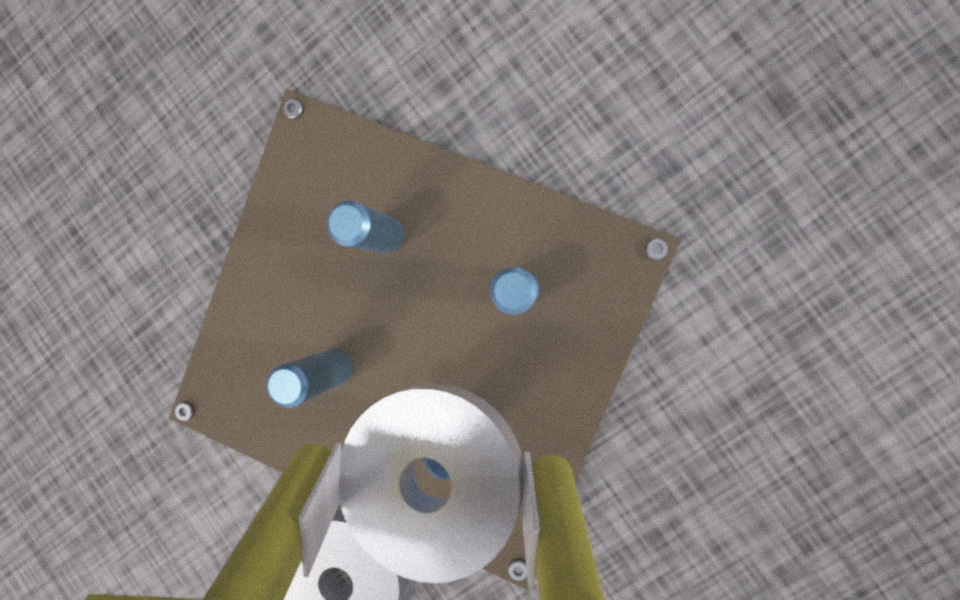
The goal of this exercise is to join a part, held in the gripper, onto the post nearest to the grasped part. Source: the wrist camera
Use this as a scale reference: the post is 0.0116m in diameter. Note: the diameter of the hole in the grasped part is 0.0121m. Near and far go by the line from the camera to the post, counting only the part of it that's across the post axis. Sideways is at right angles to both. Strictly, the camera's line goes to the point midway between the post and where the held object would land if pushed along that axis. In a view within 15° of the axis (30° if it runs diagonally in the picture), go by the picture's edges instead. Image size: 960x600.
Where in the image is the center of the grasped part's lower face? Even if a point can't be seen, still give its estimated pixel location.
(437, 472)
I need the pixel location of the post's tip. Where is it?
(443, 459)
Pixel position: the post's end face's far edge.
(435, 474)
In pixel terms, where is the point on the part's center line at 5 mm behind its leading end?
(430, 479)
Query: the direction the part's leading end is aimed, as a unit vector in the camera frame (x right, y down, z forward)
[0.21, 0.03, 0.98]
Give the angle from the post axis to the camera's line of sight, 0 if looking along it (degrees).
23°
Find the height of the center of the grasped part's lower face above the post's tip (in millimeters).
7 mm
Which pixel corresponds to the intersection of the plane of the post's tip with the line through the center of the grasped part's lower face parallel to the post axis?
(443, 462)
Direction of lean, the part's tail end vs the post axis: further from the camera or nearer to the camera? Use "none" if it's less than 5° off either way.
none
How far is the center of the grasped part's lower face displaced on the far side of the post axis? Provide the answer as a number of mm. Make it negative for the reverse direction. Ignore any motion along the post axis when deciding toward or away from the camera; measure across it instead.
1
